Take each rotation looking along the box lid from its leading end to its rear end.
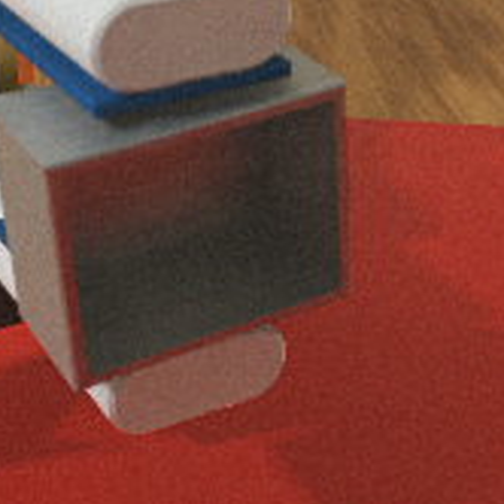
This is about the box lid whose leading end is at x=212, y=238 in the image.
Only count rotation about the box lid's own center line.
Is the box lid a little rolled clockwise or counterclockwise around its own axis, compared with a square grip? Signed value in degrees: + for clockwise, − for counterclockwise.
-4
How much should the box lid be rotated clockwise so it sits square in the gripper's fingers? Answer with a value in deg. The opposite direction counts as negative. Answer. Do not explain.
4
